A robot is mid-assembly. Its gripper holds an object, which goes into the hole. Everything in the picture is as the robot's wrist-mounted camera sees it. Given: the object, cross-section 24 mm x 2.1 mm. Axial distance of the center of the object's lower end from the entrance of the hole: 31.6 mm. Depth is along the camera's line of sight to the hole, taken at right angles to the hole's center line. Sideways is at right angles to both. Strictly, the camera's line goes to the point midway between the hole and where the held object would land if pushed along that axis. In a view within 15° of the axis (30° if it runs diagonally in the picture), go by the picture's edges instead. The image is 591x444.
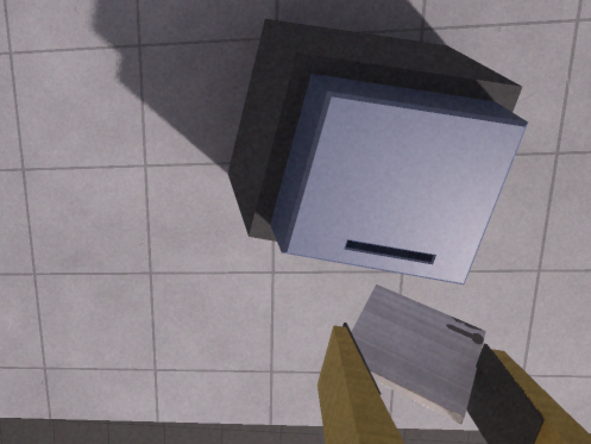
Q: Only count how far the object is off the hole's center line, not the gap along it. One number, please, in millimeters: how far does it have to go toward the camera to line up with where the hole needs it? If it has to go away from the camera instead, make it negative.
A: -4.7 mm
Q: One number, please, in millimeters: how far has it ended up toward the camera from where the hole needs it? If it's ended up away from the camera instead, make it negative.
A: +4.7 mm
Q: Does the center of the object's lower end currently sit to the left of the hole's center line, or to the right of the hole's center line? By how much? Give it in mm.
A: left, 0.3 mm
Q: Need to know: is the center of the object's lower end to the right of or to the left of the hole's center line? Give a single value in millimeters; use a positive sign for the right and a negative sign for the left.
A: -0.3
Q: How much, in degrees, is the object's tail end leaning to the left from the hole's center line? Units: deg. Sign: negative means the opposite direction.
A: 26
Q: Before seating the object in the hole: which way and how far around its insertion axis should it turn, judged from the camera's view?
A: clockwise 2°
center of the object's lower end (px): (427, 309)
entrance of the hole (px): (389, 251)
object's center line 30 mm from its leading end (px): (399, 382)
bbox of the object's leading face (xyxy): [374, 283, 486, 337]
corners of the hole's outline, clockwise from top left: (348, 240), (434, 255), (431, 263), (345, 248)
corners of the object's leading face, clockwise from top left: (376, 283), (486, 330), (483, 337), (374, 290)
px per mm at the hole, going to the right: 3.6
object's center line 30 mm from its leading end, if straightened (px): (492, 403)
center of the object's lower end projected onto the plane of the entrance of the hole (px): (380, 240)
